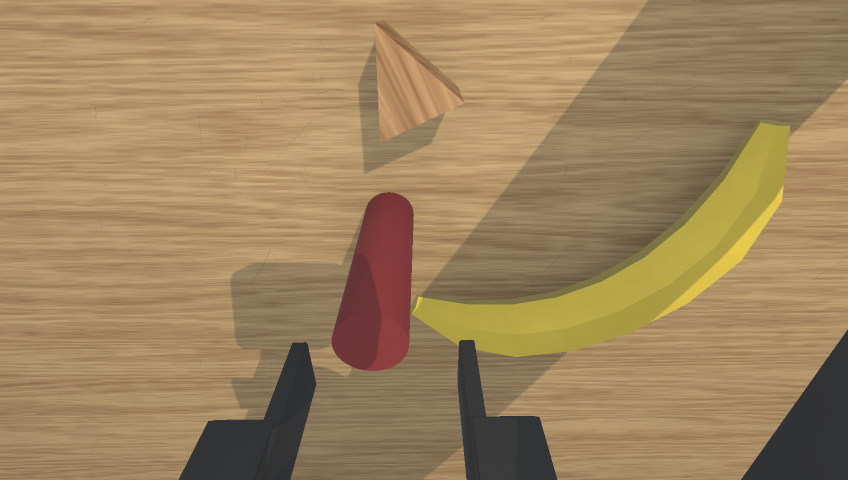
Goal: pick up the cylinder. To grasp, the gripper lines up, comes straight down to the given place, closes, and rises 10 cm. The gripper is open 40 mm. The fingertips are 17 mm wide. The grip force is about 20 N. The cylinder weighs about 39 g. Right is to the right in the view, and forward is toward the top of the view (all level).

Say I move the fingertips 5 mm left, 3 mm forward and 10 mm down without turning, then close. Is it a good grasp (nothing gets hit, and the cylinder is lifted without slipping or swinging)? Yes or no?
No

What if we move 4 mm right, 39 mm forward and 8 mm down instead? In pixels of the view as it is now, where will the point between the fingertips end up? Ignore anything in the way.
(398, 223)

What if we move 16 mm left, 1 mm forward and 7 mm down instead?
(331, 340)

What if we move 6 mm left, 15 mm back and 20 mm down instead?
(373, 348)

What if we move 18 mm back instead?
(388, 404)

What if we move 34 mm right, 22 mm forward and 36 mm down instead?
(494, 228)
